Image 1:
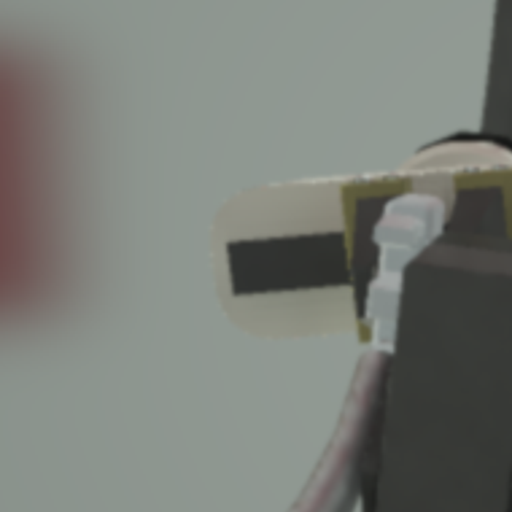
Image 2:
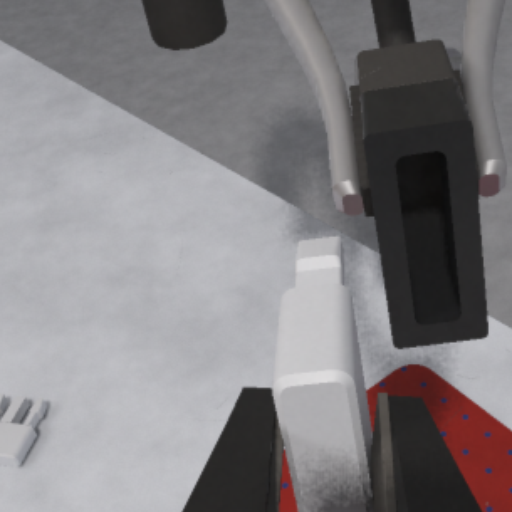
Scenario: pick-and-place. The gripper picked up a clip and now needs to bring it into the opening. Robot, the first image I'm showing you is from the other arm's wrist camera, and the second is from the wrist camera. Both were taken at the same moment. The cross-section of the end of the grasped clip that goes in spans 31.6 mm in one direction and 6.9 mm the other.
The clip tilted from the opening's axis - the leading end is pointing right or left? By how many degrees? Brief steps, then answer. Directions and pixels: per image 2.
Leading end at (331, 313)
30 mm back along its center line: (331, 431)
If it were straight, that would be at (331, 431)
The difference has a component of 0.0 px left
At about 7.27 px/mm, that's 0.0 / 7.27 = 0.0 mm
Its rear end leans asin(0.0 / 30) = 0° that way
So: 0°
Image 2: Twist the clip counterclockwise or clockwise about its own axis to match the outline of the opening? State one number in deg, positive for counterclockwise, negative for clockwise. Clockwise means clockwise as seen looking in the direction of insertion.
1
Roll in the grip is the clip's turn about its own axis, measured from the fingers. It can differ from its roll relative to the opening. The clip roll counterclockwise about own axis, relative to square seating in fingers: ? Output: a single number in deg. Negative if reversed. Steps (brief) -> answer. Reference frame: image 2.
Across its leading end, its midline runs from (310, 316) to (352, 311)
Square in the fingers, that would run from (310, 312) to (352, 315)
So it's rolled about 12° counterclockwise
So: 12
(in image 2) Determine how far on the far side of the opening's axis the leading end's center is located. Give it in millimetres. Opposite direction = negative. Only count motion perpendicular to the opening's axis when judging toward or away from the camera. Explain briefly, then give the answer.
Image 2: leading end at (331, 313), opening at (430, 243)
Image 1: leading end at (386, 303), opening at (475, 353)
Let g be the gap along the axis, d the offset away from image 2's camera, and s the offset to the right in image 2
s ≈ -17.4 mm
In image 2 it looks 8.3 mm out along the axis: 0.48 g + 0.87 d + 0.1 s = 8.3
In image 1 it looks 3.9 mm out along the axis: 0.22 g + 0.95 d + 0.23 s = 3.9
Solving: g = 10.1 mm, d = 6.0 mm
So: 6.0
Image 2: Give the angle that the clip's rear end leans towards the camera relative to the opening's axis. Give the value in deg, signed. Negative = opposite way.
0
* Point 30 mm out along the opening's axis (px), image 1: (485, 322)
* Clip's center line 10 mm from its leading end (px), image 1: (394, 295)
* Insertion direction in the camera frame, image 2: [0.02, -0.53, 0.85]
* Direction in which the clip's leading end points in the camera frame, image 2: [0.02, -0.53, 0.85]
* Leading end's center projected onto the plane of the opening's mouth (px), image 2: (331, 282)
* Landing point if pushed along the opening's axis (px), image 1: (377, 313)
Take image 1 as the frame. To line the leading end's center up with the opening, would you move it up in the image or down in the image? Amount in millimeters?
7.5 mm down
